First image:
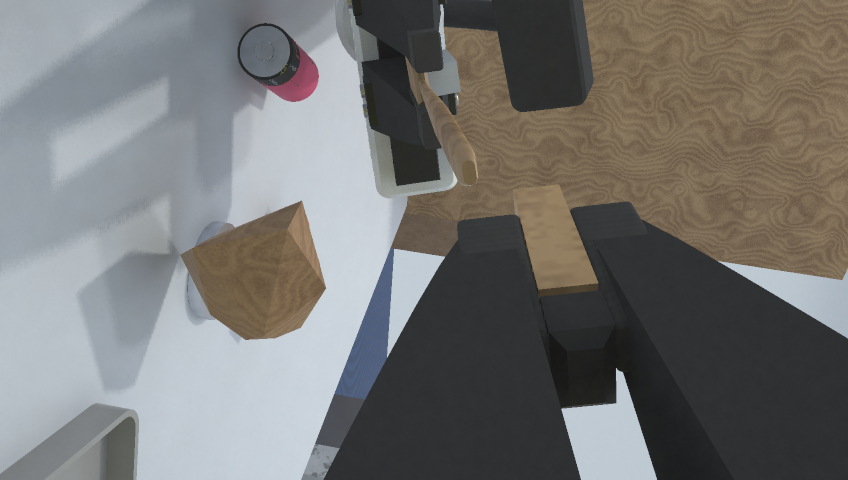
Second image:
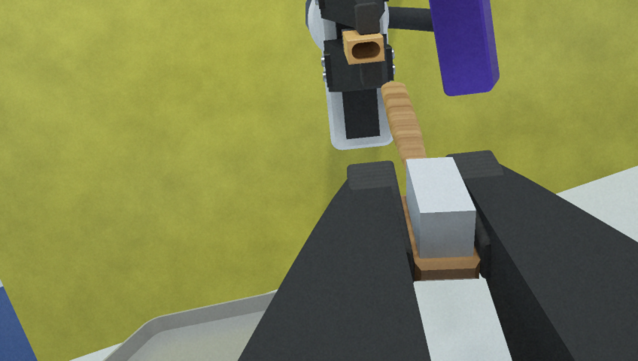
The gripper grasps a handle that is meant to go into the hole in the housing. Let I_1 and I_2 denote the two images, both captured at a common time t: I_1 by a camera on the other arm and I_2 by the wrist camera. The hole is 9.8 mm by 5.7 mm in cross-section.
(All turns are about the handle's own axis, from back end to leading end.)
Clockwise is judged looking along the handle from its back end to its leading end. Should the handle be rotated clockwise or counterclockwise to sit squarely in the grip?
counterclockwise

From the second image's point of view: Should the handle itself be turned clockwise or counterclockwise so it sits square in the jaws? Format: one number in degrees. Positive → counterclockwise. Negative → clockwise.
3.3

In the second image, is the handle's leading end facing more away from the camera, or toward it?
away
